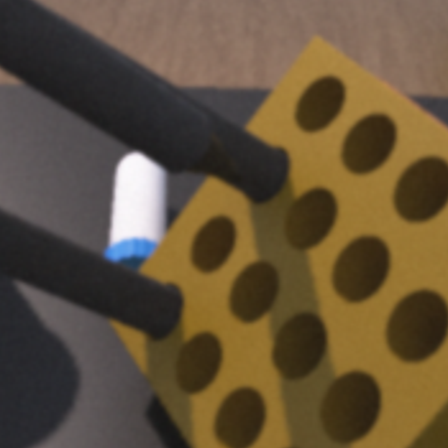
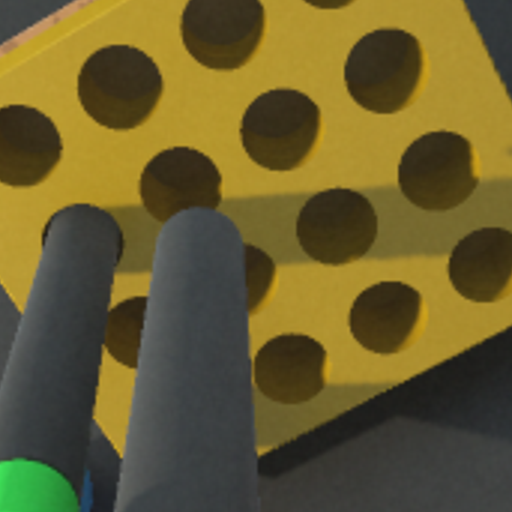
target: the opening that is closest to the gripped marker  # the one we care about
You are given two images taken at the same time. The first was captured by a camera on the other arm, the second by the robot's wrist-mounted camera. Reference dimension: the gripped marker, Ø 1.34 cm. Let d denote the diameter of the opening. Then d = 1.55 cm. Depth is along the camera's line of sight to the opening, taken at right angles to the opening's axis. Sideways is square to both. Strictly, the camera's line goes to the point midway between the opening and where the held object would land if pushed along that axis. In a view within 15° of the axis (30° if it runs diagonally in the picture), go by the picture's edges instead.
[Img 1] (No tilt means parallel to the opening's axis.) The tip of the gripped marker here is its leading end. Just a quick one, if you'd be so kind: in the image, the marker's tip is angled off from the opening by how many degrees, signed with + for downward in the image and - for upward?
+3°
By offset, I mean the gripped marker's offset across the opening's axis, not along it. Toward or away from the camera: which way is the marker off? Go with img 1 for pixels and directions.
Toward the camera
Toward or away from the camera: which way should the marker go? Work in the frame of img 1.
Away from the camera
